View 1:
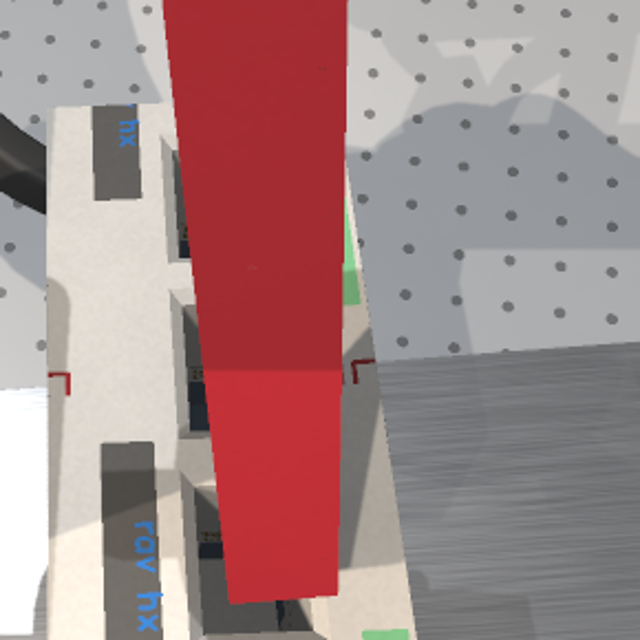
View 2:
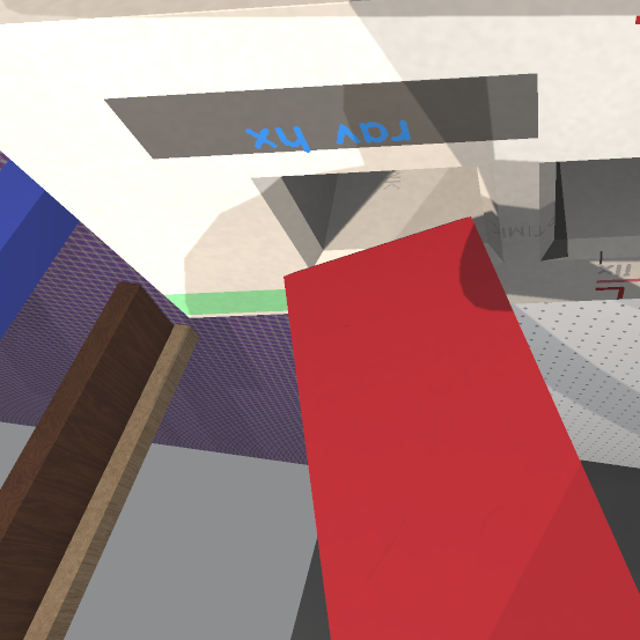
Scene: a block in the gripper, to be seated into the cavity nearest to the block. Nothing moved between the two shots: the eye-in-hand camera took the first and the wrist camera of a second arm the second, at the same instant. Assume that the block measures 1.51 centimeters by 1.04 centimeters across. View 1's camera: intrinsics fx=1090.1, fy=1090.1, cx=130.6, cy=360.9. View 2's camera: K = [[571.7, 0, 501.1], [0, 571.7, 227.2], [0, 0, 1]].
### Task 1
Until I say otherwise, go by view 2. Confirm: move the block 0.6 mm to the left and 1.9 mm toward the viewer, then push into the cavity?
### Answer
Not yet. Swing the block's rear end 17° to the left and 11° away from the viewer, pivoting on its tip. Then make that move, and slide it straight in.

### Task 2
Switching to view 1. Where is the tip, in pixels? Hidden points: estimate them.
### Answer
(275, 539)

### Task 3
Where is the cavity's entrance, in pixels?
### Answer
(252, 552)

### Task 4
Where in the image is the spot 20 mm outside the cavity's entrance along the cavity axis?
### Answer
(270, 489)

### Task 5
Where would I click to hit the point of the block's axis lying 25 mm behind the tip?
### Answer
(266, 367)

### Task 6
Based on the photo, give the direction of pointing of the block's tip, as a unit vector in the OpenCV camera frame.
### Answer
[0.12, 0.70, 0.70]

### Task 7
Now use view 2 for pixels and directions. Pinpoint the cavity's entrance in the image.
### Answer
(390, 224)

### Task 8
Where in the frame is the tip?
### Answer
(392, 277)

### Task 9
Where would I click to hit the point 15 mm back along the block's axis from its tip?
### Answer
(440, 440)

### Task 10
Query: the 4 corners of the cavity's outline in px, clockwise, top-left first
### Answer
(275, 188), (476, 178), (487, 255), (320, 263)

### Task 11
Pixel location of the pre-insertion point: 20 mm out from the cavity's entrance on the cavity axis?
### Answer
(362, 468)

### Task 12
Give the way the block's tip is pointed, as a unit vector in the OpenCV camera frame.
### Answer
[-0.34, -0.70, 0.63]

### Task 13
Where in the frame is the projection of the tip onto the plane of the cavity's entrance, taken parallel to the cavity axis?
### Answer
(396, 237)

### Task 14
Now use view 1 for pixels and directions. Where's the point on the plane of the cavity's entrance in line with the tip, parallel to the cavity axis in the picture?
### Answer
(271, 550)

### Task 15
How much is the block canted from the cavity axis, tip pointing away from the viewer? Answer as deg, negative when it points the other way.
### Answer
-16

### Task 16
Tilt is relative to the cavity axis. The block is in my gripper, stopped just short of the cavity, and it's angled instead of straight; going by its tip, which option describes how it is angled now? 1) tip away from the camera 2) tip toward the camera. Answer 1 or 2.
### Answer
2
